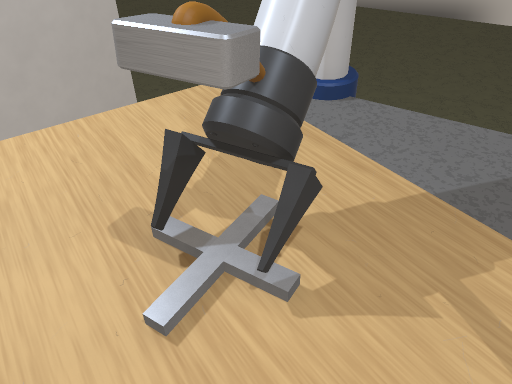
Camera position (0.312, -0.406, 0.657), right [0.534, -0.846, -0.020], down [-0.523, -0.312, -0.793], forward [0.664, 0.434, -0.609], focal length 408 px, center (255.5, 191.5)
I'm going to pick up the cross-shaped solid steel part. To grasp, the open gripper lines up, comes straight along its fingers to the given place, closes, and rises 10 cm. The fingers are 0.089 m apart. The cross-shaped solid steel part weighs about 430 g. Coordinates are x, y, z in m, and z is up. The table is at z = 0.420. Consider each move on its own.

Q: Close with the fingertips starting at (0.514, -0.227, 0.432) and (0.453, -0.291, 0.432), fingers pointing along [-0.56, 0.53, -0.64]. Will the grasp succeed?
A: No.

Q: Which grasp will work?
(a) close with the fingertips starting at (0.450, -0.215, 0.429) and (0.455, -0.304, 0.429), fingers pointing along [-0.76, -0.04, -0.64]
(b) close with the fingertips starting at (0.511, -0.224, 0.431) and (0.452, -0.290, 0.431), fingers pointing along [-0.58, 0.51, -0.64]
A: (a)

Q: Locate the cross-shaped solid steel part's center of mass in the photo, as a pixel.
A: (221, 254)

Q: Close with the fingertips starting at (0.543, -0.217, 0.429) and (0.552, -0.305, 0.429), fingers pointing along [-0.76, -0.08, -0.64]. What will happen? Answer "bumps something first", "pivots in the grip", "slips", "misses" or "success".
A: pivots in the grip

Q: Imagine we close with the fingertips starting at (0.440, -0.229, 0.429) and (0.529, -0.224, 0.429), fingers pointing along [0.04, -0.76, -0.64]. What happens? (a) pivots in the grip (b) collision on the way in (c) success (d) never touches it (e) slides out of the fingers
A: c
